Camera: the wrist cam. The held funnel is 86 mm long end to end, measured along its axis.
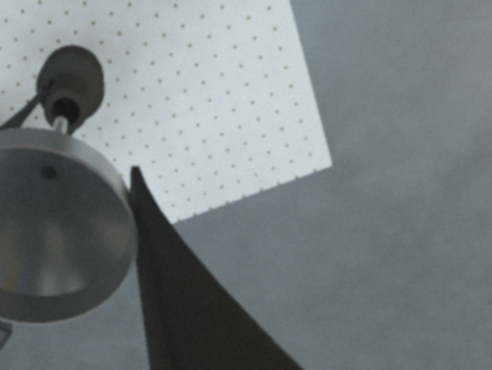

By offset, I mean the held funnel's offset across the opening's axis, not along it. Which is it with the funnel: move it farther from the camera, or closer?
Move it farther from the camera, 3.1 mm.
